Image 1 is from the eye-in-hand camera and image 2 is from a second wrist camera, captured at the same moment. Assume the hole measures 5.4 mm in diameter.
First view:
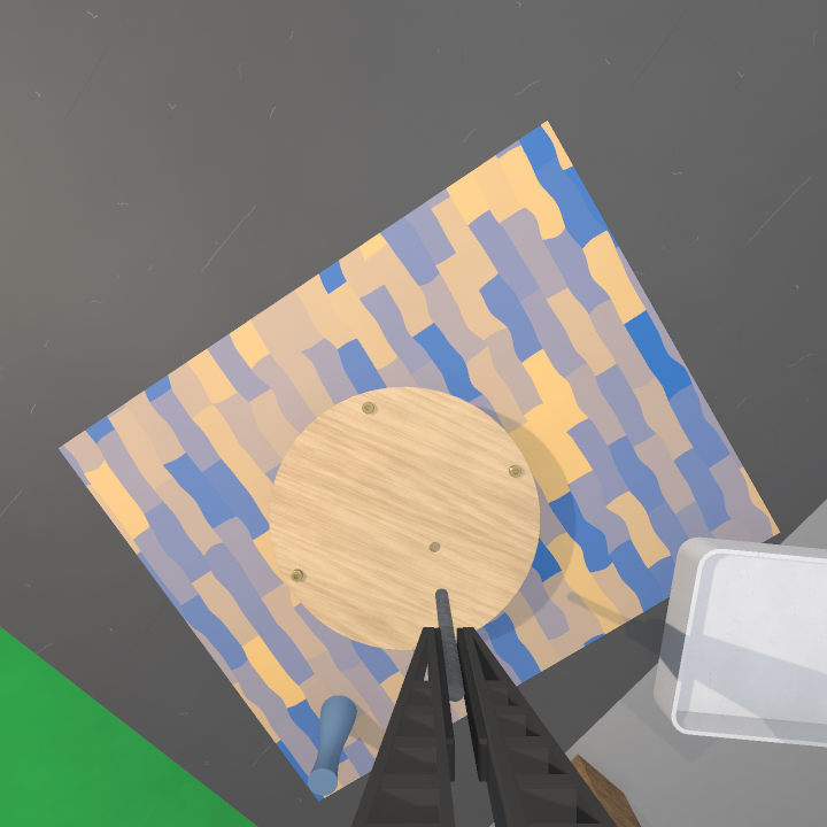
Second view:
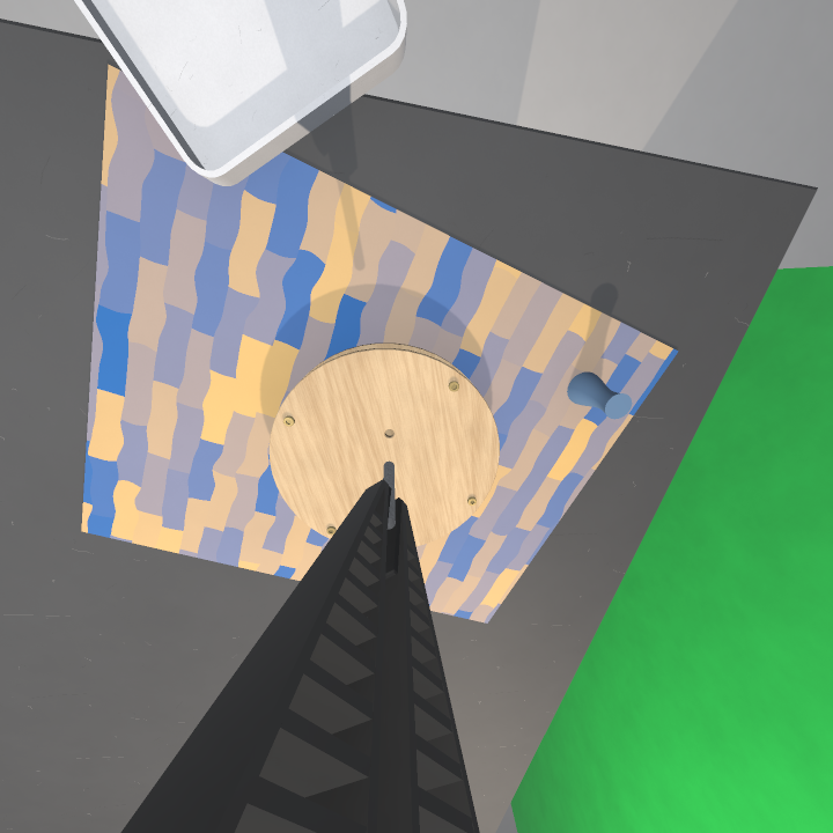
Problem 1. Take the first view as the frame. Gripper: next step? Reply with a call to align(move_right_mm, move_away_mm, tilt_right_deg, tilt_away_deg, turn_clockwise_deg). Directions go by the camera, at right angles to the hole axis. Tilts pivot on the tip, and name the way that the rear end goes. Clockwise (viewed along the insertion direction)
align(-0.1, -0.1, 0, 0, 0)
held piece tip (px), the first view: [441, 594]
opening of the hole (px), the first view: [435, 547]
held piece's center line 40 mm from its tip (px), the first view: [454, 691]
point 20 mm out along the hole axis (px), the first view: [438, 570]
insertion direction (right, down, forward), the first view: [0.00, -0.08, 1.00]
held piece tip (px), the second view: [389, 465]
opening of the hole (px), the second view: [389, 433]
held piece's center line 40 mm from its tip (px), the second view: [388, 523]
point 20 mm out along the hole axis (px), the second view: [389, 449]
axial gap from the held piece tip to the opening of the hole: 36.6 mm
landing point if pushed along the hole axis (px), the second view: [389, 433]
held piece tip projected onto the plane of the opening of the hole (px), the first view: [435, 548]
